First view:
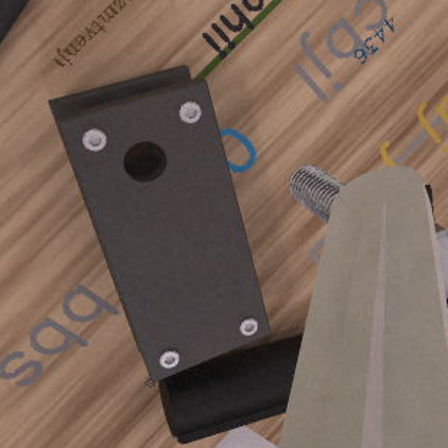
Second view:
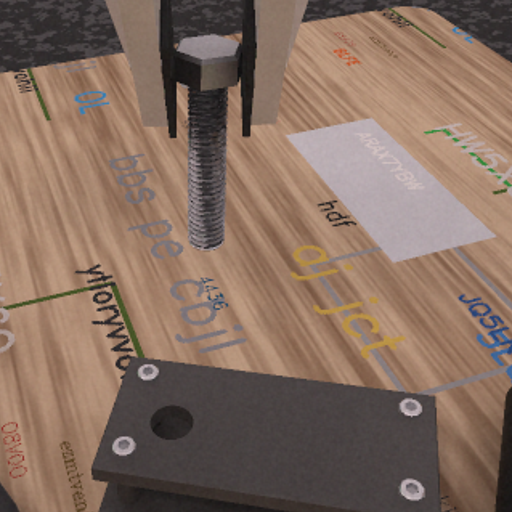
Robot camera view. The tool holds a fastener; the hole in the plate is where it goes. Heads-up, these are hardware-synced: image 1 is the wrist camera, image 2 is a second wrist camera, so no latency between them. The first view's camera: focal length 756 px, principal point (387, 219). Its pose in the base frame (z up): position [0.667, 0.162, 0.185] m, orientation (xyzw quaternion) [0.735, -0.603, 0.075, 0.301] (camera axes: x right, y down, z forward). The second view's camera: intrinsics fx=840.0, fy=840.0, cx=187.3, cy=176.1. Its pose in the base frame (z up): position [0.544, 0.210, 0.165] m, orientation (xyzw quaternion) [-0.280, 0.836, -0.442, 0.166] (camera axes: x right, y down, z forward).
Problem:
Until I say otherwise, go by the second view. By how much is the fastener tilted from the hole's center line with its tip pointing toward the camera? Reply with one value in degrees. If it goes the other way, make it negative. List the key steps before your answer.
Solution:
Tip at (206, 241)
30 mm back along its center line: (207, 116)
If it were straight, that would be at (203, 120)
The difference has a component of 3.4 px away from the camera
At about 2.53 px/mm, that's 3.4 / 2.53 = 1.3 mm
Its tail end leans asin(1.3 / 30) = 2° that way, so its tip points toward the camera
Answer: 2
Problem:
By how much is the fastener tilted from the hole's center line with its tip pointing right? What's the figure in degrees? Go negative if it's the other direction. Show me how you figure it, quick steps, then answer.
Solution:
Tip at (206, 241)
30 mm back along its center line: (207, 116)
If it were straight, that would be at (203, 120)
The difference has a component of 4.4 px right
At about 5.09 px/mm, that's 4.4 / 5.09 = 0.9 mm
Its tail end leans asin(0.9 / 30) = 2° that way, so its tip points left
Answer: -2
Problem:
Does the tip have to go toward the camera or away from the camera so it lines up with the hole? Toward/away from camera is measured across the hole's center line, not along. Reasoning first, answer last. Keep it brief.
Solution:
The second view: tip at (206, 241), hole at (171, 422)
The first view: tip at (306, 182), hole at (145, 162)
Let g be the gap along the axis, d the offset away from the second view's camera, and s the offset to the right in the second view
s ≈ 8.9 mm
In the second view it looks 36.9 mm out along the axis: 0.64 g + 0.76 d - 0.03 s = 36.9
In the first view it looks 22.8 mm across the axis (right is positive): 1.0 d - 0.08 s = 22.8
Solving: g = 30.2 mm, d = 23.5 mm
Answer: toward
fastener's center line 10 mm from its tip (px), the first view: (329, 199)
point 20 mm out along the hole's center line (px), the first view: (167, 191)
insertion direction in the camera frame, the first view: [-0.47, -0.35, 0.81]
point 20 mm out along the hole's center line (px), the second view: (167, 354)
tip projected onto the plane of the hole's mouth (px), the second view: (208, 340)
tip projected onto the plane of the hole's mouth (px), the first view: (256, 142)
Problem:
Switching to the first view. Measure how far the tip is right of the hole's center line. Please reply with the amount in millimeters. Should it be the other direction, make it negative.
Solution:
25.2
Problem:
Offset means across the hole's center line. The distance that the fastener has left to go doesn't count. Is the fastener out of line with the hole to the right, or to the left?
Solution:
right
